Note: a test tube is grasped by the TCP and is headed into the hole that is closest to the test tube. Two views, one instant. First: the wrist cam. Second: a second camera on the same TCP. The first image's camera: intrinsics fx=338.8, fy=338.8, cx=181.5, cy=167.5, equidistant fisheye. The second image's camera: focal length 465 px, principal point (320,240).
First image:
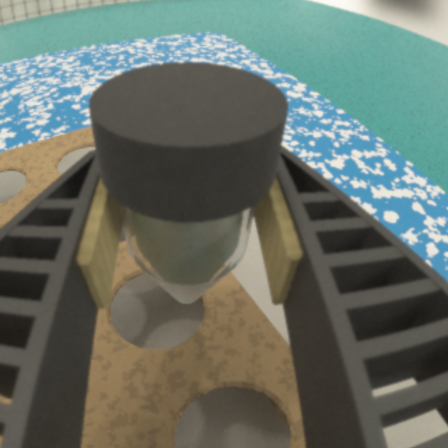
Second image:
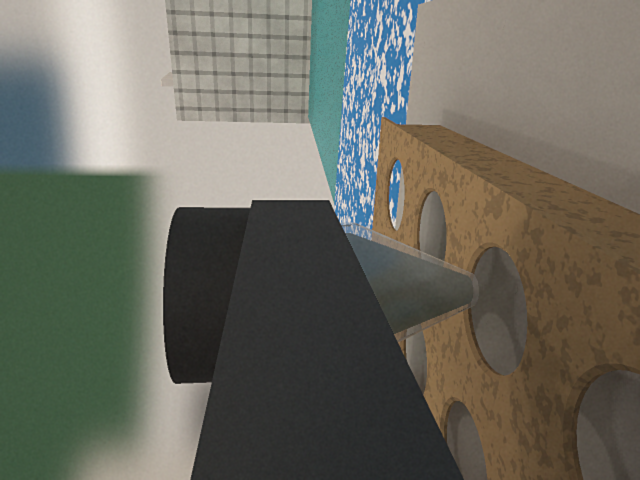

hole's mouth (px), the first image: (156,305)
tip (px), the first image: (186,293)
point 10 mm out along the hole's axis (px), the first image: (152,283)
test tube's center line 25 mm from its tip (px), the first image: (187,220)
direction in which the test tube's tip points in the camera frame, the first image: [0.00, 0.81, 0.59]
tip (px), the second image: (471,289)
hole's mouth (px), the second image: (490,309)
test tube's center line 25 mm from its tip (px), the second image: (332,291)
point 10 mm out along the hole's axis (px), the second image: (439,311)
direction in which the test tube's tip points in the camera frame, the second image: [0.99, 0.00, 0.13]
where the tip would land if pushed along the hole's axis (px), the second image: (506,288)
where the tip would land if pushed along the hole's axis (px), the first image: (187,307)
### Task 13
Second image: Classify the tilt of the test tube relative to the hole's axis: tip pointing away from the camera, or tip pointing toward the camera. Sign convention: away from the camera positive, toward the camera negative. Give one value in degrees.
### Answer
2
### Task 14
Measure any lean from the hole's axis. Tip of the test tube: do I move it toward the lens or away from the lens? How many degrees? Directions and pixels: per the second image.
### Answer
Toward the lens, 2°
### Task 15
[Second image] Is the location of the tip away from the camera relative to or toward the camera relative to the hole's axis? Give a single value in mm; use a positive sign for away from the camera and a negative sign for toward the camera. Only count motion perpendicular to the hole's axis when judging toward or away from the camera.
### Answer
-6.8
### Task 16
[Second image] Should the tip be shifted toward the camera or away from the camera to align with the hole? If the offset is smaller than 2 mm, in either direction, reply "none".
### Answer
away
